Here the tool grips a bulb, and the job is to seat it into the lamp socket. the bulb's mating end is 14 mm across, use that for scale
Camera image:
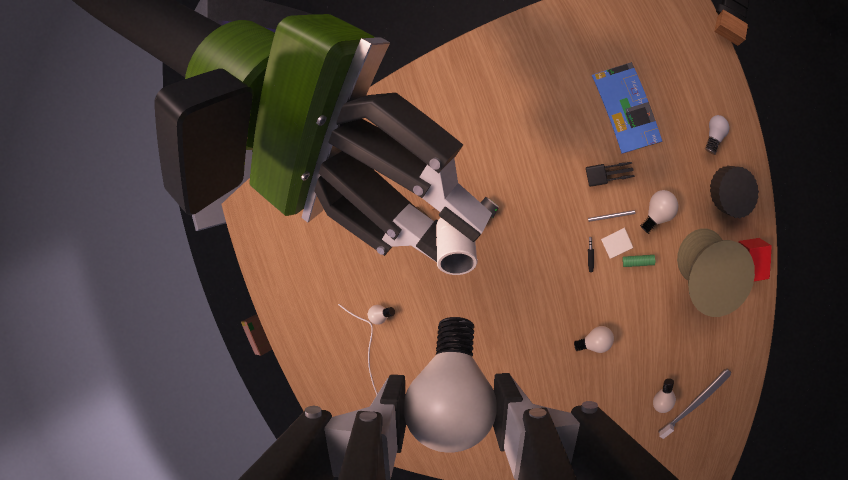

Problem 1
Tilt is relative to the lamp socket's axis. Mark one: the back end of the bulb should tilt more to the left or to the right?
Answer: right
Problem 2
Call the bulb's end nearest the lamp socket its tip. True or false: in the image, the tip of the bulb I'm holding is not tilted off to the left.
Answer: True
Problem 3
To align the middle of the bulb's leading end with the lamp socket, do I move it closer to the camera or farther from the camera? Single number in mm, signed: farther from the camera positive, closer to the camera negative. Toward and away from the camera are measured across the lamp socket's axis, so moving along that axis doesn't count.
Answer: 1
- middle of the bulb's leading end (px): (456, 324)
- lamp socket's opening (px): (457, 263)
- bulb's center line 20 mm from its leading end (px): (452, 374)
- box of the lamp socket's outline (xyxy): [440, 253, 473, 273]
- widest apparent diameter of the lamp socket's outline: 33 px
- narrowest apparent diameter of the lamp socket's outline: 20 px
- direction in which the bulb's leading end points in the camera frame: [0.10, -0.76, 0.64]
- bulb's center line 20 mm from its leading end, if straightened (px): (457, 374)
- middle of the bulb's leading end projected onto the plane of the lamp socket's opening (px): (453, 263)
